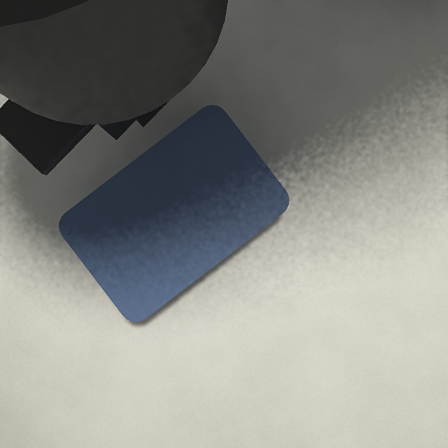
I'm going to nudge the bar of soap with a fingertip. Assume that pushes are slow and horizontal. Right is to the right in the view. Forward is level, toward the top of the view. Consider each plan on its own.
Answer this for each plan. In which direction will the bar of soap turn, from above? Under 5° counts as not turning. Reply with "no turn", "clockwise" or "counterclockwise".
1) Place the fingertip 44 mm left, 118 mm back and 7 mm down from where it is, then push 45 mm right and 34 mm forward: counterclockwise
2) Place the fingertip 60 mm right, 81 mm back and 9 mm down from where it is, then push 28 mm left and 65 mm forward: counterclockwise
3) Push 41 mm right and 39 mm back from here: clockwise
